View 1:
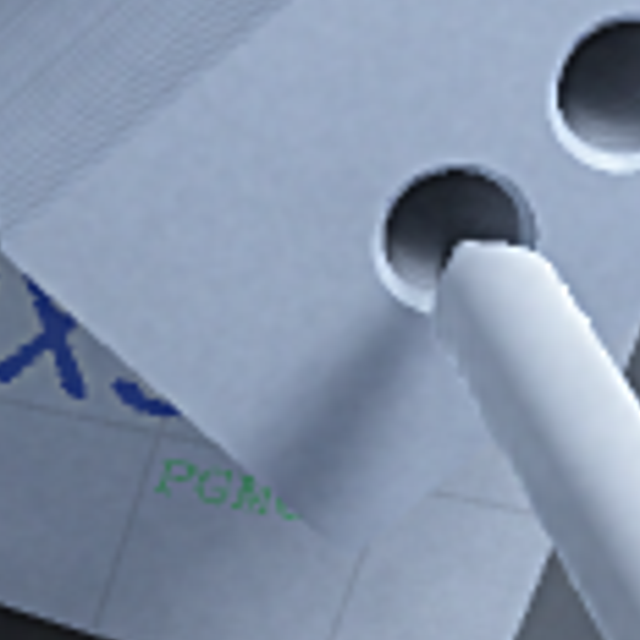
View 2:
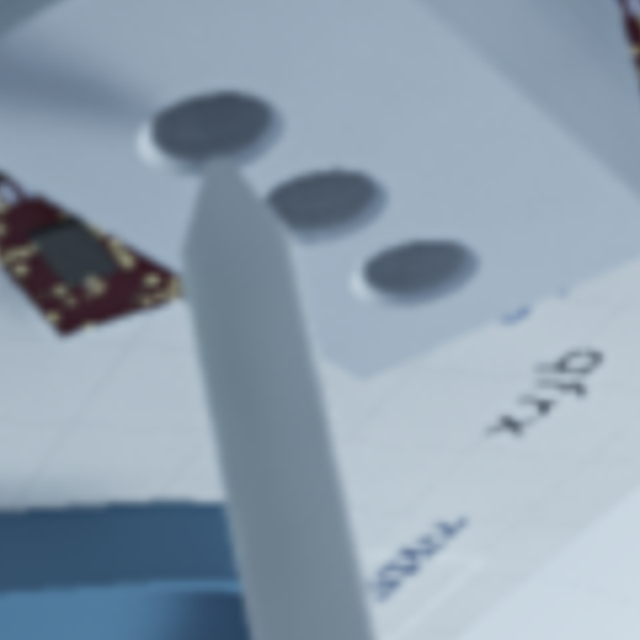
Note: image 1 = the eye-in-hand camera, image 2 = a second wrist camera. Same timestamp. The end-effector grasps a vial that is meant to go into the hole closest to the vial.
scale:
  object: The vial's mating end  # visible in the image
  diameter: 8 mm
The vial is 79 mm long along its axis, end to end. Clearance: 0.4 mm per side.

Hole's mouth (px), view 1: (455, 241)
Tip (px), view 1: (467, 256)
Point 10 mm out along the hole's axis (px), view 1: (491, 314)
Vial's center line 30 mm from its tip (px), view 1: (605, 488)
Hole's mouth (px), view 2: (211, 134)
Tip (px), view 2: (218, 165)
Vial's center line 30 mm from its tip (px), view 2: (298, 552)
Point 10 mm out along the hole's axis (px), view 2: (233, 252)
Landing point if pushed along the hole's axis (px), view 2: (213, 136)
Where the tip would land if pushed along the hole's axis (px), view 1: (458, 238)

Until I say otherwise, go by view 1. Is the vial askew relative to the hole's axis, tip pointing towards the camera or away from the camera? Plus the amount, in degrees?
0°

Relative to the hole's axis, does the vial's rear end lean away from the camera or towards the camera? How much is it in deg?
0°

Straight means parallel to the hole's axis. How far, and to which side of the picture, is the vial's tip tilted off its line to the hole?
2° to the left

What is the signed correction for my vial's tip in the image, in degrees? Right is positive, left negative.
2°

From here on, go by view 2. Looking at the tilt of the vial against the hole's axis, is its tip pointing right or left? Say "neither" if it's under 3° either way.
neither
